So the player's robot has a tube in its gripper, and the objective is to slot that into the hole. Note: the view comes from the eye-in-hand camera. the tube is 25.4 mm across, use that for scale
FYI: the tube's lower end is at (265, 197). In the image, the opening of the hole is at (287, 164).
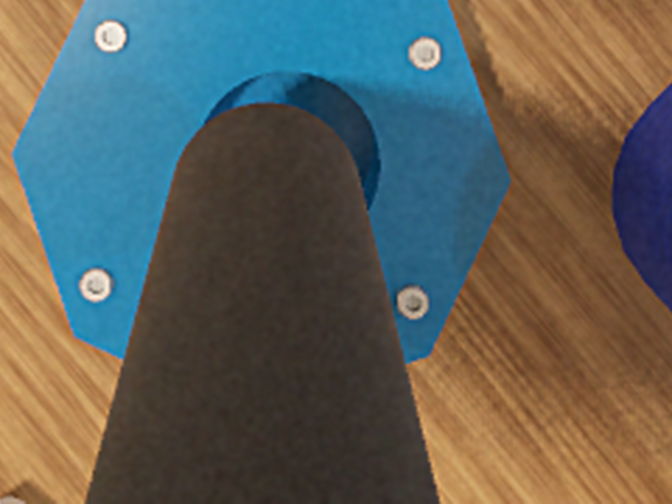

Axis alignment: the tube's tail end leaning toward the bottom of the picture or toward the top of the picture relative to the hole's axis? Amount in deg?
Down, 2 degrees
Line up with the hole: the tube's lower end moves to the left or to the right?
Right
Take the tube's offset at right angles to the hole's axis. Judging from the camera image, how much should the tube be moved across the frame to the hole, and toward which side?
3.3 mm toward the right
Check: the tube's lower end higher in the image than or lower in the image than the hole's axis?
Higher
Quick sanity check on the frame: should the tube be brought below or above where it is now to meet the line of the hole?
Below
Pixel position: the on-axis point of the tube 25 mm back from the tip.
(265, 267)
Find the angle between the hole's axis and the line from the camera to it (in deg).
14 degrees
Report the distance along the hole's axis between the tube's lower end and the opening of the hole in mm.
Unclear from nearly end-on: about 15 to 35 mm. A side view would help.
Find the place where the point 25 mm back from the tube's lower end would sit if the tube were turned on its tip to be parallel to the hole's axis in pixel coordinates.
(266, 258)
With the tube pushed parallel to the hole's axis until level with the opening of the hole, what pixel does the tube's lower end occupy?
(265, 156)
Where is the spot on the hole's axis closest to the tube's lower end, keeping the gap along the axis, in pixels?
(290, 207)
